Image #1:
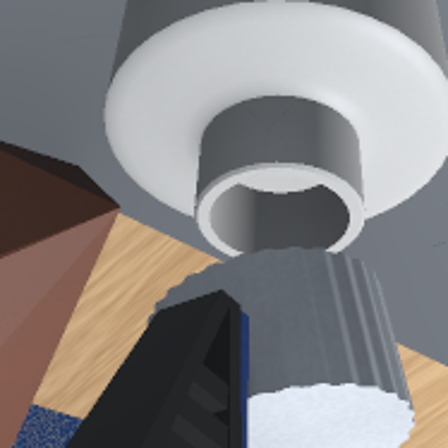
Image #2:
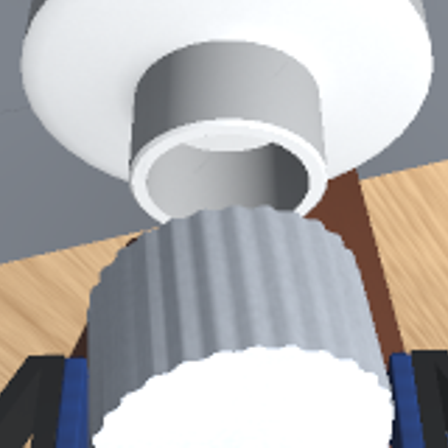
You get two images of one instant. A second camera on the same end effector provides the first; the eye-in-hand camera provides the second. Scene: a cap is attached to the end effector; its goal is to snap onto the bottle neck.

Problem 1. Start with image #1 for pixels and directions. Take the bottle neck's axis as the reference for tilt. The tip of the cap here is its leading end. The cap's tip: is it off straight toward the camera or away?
Toward, by 2°.
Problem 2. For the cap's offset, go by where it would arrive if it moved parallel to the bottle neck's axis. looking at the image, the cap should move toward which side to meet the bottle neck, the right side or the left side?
the right side
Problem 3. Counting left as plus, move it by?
-1.7 mm
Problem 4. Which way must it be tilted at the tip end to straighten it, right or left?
right
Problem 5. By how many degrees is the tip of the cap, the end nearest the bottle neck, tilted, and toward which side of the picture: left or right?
10° to the left
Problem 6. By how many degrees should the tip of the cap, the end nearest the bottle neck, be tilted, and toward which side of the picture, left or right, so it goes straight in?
10° to the right
